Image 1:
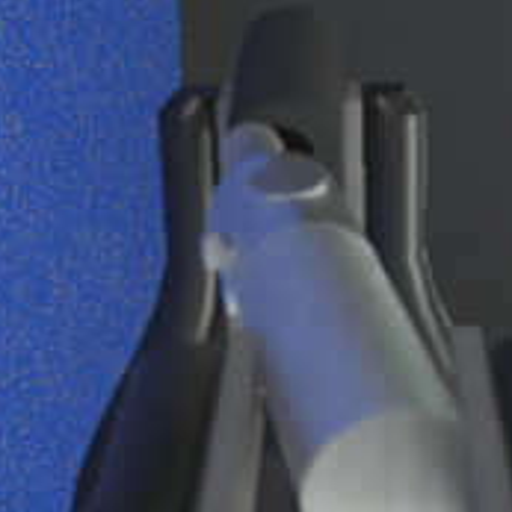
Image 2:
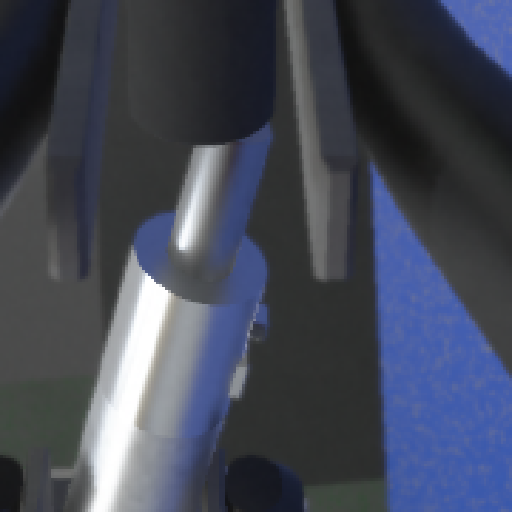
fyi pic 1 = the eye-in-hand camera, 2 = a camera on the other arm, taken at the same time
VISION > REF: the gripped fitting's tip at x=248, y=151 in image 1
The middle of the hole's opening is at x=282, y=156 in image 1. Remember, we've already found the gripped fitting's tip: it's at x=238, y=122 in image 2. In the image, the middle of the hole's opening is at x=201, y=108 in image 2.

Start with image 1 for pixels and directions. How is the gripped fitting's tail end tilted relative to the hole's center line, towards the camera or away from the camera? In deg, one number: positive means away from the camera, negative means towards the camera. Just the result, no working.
-3
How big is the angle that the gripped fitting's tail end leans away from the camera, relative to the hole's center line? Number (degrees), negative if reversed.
-3
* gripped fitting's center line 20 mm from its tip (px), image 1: x=295, y=258
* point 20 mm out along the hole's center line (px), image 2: x=201, y=334
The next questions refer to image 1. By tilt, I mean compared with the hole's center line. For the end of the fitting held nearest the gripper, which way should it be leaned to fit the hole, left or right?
left
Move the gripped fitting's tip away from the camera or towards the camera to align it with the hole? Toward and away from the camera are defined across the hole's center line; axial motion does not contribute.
away
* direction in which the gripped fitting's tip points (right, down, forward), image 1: [-0.25, -0.45, 0.86]
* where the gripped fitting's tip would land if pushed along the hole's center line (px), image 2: x=238, y=97
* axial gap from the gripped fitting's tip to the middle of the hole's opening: 2.2 mm
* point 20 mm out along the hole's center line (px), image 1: x=271, y=267
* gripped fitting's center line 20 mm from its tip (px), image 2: x=178, y=336
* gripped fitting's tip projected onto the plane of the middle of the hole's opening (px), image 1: x=250, y=140
